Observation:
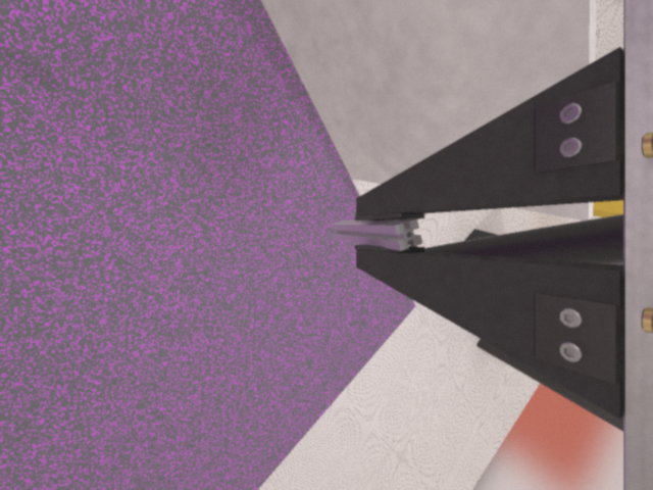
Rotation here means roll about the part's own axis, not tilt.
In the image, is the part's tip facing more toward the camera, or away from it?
away
